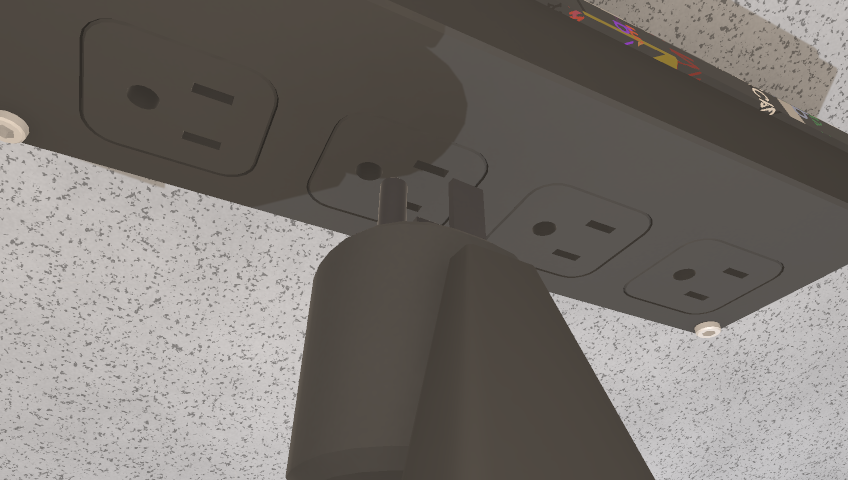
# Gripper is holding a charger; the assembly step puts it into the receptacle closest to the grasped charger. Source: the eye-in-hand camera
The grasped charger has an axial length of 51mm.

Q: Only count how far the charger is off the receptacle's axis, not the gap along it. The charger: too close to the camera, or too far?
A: Too close
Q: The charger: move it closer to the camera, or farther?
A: Farther
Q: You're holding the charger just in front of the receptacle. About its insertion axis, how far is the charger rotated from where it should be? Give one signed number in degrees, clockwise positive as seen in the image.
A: +4.2°
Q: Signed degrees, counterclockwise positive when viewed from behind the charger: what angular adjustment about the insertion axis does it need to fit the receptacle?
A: +4.2
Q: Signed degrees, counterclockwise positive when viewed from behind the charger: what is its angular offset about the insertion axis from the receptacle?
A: -4.2
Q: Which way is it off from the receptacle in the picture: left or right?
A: Right
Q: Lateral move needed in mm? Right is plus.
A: -5.4 mm
